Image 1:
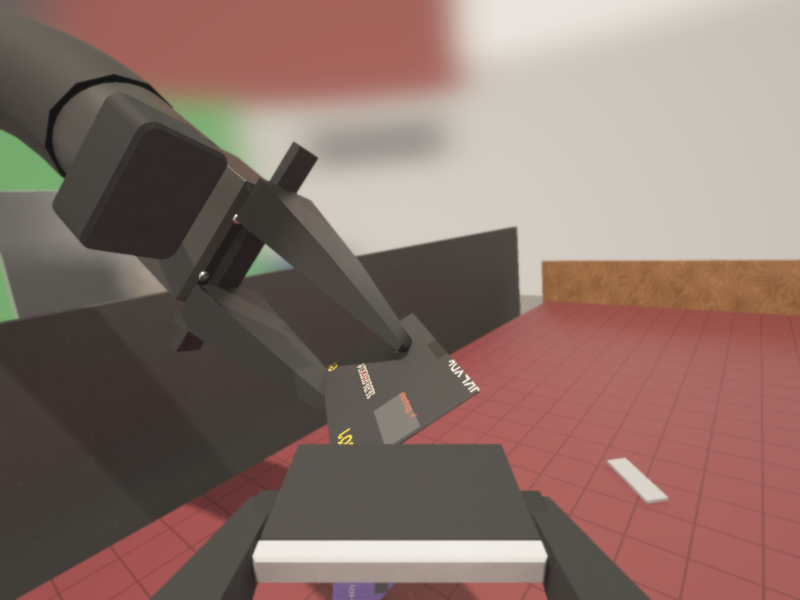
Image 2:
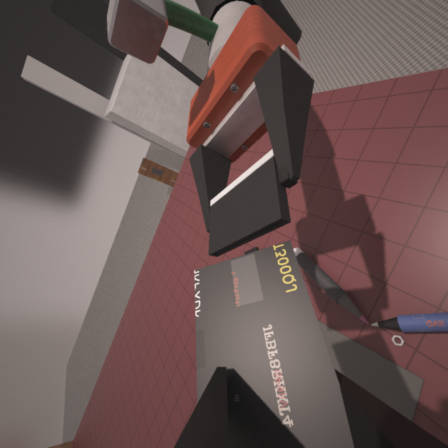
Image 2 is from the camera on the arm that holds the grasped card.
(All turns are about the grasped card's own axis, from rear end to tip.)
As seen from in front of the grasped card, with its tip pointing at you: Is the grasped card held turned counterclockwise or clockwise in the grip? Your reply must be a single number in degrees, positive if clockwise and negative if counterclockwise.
24.8

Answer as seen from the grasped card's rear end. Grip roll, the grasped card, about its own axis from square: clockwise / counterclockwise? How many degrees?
Counterclockwise, 24.8 degrees
